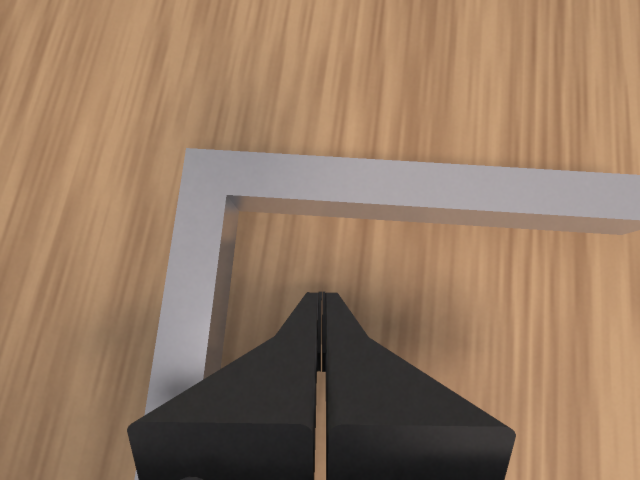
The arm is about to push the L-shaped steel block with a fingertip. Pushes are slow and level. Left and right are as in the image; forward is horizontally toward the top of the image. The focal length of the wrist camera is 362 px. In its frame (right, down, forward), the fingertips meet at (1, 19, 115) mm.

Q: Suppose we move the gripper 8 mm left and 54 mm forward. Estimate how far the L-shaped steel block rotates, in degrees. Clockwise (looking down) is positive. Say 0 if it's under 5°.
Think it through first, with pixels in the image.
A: The push goes from (322, 299) to (298, 142).
In the image, it goes mostly up.
The center of mass is at (339, 239).
The push's line passes left of the center of mass.
Pushing up, left of the center of mass, turns it clockwise.
Answer: 8

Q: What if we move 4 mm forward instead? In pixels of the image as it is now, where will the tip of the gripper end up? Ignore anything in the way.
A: (322, 286)

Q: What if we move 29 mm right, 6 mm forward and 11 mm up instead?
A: (422, 277)

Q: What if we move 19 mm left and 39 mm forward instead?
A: (264, 184)
